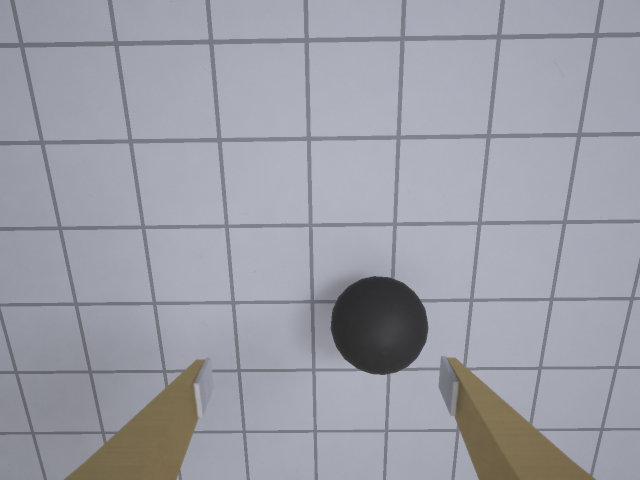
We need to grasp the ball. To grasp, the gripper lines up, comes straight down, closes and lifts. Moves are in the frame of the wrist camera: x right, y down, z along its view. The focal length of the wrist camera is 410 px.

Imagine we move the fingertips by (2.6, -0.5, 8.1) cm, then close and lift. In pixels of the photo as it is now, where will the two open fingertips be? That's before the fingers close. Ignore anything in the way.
(294, 317) and (443, 316)

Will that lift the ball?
Yes.
